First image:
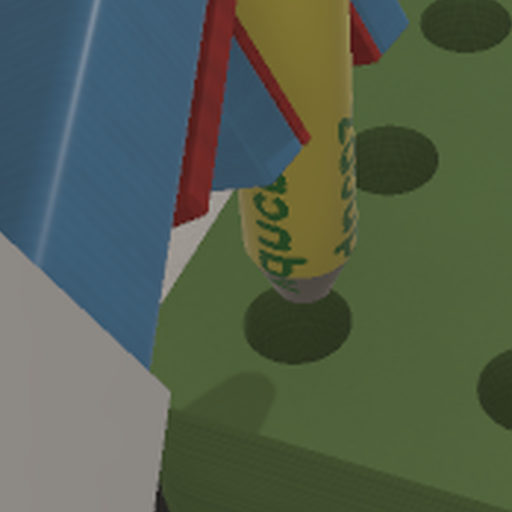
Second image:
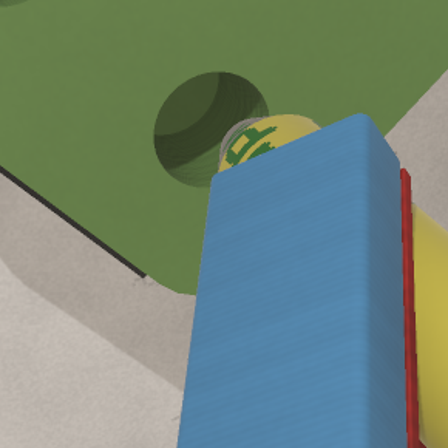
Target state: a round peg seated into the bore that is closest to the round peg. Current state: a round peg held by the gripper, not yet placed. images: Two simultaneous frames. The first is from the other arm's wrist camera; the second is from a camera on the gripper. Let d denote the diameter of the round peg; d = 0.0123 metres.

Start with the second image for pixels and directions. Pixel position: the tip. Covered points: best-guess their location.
(251, 149)
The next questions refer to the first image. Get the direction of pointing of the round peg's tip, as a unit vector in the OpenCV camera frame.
[-0.01, 0.68, 0.73]
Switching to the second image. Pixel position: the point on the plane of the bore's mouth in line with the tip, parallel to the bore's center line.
(223, 121)
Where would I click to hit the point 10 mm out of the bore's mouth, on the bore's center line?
(249, 169)
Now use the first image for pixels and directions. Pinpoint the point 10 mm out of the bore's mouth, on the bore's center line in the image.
(291, 263)
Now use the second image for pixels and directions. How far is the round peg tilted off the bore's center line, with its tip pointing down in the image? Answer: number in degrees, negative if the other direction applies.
+1
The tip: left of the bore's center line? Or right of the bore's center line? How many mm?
1 mm right
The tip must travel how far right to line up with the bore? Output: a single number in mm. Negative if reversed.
-1
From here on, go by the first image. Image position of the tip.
(304, 282)
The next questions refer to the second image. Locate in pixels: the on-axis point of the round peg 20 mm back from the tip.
(336, 233)
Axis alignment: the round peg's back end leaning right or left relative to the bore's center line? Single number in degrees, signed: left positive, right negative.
+1
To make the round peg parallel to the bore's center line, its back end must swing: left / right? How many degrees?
1 degree right
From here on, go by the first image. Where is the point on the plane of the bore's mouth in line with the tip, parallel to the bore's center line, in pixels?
(308, 326)
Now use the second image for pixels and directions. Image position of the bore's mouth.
(212, 131)
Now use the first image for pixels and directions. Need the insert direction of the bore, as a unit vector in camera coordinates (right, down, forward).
[0.00, 0.66, 0.75]
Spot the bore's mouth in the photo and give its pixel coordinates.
(297, 322)
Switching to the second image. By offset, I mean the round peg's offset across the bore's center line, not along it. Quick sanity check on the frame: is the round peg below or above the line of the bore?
Above
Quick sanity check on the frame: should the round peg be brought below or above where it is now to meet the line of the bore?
Below
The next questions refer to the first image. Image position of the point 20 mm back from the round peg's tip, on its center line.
(294, 149)
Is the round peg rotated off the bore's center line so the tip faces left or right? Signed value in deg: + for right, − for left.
-1
